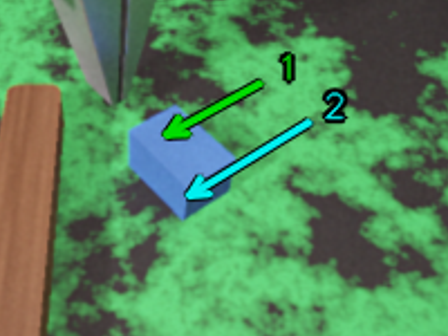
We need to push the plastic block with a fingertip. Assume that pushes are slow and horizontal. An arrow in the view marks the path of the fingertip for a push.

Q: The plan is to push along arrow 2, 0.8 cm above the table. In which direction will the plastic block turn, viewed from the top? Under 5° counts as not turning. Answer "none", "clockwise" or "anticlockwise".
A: clockwise
